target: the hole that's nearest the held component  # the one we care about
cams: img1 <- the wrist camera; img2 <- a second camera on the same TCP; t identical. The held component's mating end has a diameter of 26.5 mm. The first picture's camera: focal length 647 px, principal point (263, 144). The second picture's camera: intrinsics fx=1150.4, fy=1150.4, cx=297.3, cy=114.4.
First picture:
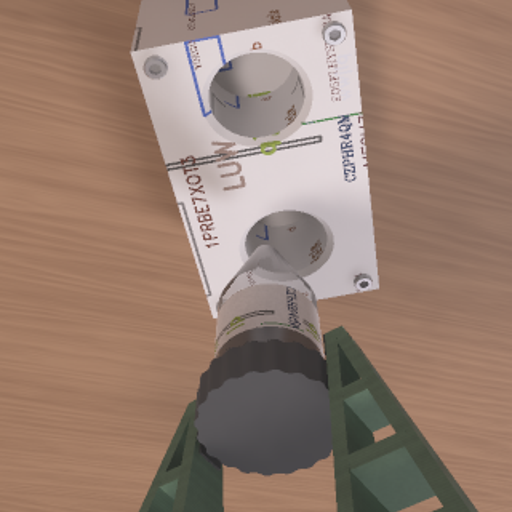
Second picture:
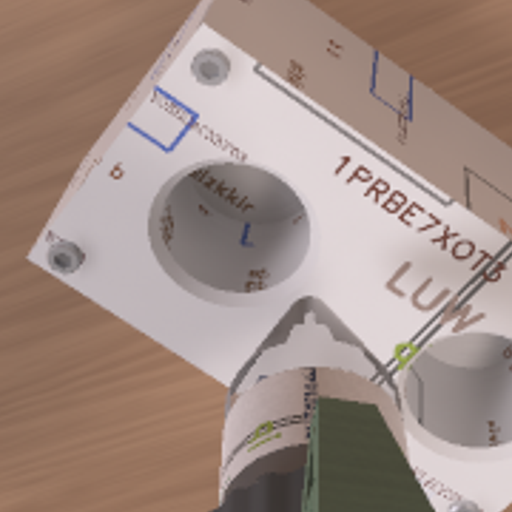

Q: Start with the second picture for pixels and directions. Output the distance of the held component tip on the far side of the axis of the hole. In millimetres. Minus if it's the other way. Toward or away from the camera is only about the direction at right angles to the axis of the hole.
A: 0.5
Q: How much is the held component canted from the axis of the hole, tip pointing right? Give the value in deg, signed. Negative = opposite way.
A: -7
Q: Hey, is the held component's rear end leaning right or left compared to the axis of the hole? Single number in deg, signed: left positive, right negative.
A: -7
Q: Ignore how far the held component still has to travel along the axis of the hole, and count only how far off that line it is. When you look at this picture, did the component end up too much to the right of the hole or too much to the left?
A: right
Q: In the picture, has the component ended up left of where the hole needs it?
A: No
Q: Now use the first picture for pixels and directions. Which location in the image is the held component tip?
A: (265, 253)
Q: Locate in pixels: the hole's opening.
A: (286, 246)
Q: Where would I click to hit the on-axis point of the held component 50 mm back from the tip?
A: (269, 384)
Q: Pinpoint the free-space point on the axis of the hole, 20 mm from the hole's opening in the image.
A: (294, 290)
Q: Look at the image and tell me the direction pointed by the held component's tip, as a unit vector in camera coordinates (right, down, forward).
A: [-0.01, -0.46, 0.89]
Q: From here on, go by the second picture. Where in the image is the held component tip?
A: (309, 312)
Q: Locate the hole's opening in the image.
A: (233, 235)
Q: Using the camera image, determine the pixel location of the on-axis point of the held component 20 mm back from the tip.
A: (312, 391)
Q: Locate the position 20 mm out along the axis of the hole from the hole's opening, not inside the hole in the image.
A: (215, 298)
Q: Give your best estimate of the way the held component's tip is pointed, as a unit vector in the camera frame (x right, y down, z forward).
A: [-0.01, -0.46, 0.89]
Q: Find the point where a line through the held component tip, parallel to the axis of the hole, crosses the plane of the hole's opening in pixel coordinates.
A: (318, 256)
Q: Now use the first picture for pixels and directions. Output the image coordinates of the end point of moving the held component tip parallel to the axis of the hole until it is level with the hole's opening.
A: (261, 216)
